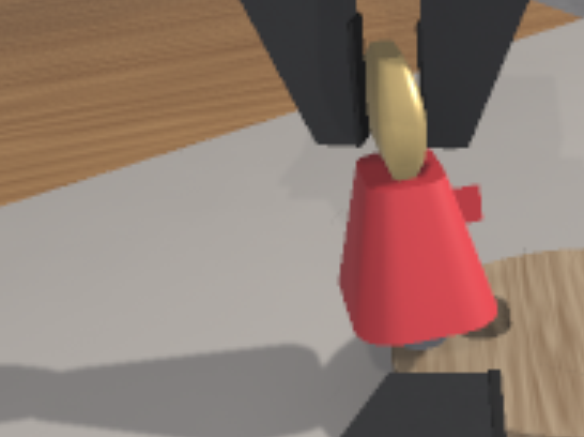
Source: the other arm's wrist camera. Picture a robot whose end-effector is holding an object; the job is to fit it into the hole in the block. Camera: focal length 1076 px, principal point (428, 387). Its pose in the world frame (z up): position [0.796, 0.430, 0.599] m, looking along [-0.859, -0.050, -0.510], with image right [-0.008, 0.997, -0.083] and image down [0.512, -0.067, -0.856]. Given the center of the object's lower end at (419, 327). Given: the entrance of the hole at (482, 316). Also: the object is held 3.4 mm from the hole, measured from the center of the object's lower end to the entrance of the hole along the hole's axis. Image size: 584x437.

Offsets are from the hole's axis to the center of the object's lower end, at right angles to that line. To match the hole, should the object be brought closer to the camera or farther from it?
Farther

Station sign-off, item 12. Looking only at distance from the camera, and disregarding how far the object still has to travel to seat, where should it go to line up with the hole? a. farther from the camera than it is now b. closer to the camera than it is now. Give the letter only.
a

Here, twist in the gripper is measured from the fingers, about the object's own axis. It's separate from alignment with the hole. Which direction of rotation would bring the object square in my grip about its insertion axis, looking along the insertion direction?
Clockwise

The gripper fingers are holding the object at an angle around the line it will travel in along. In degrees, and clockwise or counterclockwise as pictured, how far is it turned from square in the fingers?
22.1 degrees, counterclockwise

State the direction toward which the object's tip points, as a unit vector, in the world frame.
[-0.04, 0.02, -1.00]

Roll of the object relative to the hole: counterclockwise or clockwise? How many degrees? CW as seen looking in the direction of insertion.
counterclockwise, 12.3 degrees

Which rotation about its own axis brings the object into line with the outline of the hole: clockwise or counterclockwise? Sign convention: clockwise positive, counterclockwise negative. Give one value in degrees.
+12.3

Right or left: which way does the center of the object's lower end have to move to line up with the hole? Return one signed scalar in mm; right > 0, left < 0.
+15

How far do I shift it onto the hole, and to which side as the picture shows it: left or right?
15 mm to the right

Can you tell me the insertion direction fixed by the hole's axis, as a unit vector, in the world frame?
[0.00, 0.00, -1.00]

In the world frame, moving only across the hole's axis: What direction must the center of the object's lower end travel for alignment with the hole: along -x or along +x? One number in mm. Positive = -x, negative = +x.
+10

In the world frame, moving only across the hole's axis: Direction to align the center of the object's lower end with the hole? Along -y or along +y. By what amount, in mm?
+y, 14 mm
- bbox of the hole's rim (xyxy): [455, 295, 509, 338]
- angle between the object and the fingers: 3.5 degrees
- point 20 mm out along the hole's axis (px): (477, 237)
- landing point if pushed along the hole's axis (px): (420, 340)
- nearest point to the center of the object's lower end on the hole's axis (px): (481, 303)
